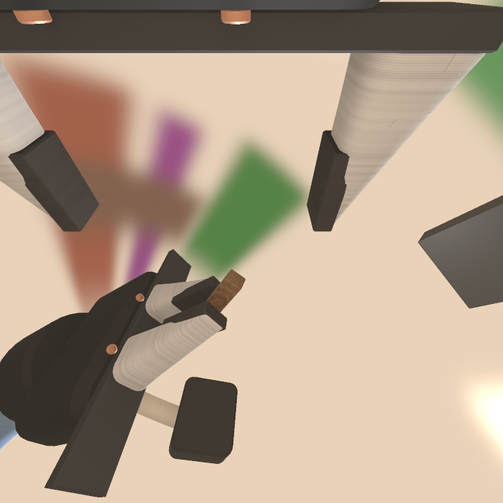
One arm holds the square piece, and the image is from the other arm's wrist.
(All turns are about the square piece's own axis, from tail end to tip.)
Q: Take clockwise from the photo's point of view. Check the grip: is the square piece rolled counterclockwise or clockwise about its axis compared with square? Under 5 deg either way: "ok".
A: clockwise
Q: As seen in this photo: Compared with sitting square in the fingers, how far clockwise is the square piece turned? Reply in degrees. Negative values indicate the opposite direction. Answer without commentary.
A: 15
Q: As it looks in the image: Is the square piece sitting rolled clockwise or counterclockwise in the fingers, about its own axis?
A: clockwise
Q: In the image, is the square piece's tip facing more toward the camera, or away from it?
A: toward
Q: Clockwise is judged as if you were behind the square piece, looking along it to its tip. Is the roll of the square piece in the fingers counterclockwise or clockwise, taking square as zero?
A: counterclockwise
